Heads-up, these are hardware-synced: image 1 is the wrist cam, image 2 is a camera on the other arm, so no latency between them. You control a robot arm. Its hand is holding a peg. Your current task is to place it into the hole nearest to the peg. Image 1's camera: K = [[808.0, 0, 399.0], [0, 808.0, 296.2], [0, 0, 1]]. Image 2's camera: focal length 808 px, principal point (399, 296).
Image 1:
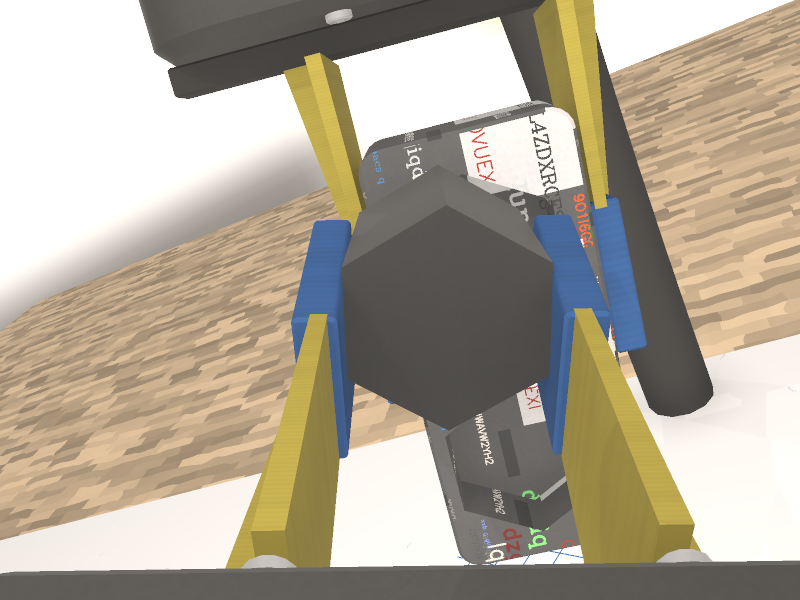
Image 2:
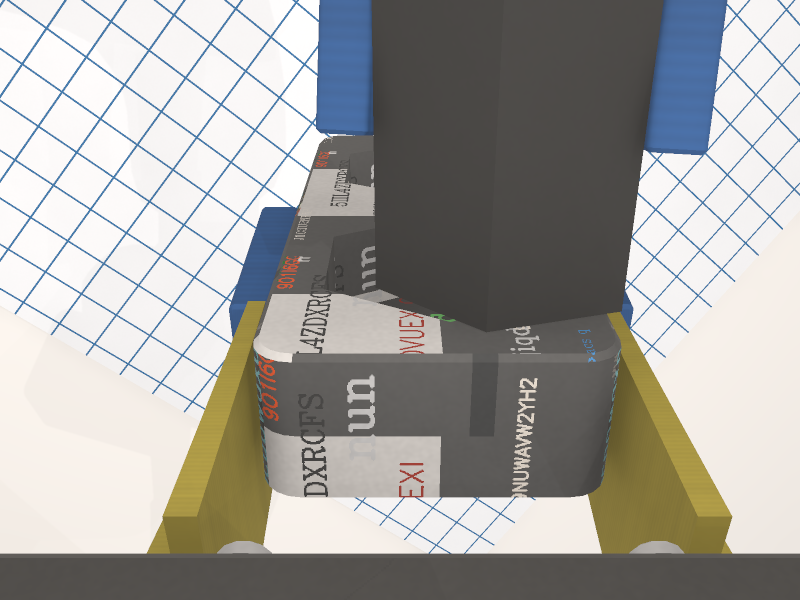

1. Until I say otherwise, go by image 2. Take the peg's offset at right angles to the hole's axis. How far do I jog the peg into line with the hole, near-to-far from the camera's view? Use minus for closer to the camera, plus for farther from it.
+3 mm
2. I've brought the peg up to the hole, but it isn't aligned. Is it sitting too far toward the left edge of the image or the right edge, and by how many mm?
The right edge, 8 mm
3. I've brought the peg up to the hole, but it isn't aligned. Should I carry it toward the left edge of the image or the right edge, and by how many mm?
The left edge, 8 mm
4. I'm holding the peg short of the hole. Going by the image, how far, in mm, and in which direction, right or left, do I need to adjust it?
8 mm, left
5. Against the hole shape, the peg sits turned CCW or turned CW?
CW
